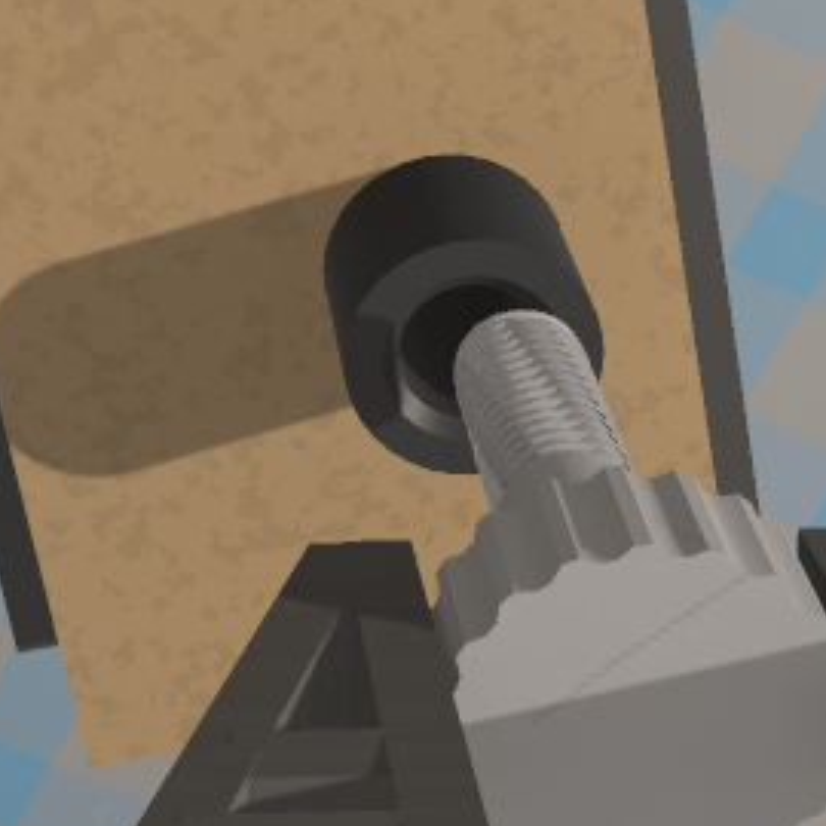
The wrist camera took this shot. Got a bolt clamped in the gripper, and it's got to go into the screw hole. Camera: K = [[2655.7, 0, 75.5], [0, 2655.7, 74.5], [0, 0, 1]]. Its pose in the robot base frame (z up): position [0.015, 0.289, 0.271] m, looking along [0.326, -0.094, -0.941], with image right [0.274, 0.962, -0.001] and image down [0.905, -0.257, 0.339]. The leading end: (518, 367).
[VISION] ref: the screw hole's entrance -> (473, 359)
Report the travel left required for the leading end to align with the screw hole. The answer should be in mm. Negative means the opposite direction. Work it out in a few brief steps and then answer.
Leading end at (518, 367), screw hole at (473, 359)
Gap along the axis ≈ 5.1 mm
Pushed straight in, it lands at (505, 330)
Its miss has a component of 39.5 px right
Scale that way ≈ 16.56 px/mm
Offset = 39.5 / 16.56 = 2.4 mm
So: +2.4
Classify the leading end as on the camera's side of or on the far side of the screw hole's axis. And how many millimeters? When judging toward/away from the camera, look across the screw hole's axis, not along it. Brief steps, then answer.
Leading end at (518, 367), screw hole at (473, 359)
Gap along the axis ≈ 5.1 mm
Pushed straight in, it lands at (505, 330)
Its miss has a component of 17.9 px towards the camera
Scale that way ≈ 14.81 px/mm
Offset = 17.9 / 14.81 = 1.2 mm
So: camera's side, 1.2 mm
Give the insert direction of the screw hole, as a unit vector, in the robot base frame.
[0.00, 0.00, -1.00]
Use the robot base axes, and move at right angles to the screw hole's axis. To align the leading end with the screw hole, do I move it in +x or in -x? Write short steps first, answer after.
Move right ≈ -2.4 mm, along [-0.06, 1.00, 0.00]
Move away from the camera ≈ 1.2 mm, along [1.00, 0.06, 0.00]
x: -2.4 × -0.06 + 1.2 × 1.0 = 1.3 mm
So: +x
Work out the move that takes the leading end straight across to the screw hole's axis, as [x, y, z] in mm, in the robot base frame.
[1.4, -2.3, 0.0]
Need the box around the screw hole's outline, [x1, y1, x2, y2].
[399, 292, 547, 425]
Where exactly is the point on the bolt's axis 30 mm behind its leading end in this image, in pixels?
(615, 642)
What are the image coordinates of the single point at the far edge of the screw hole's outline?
(494, 421)
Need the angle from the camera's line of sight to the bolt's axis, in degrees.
28°
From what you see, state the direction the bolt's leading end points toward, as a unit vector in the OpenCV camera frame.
[0.00, -0.34, 0.94]
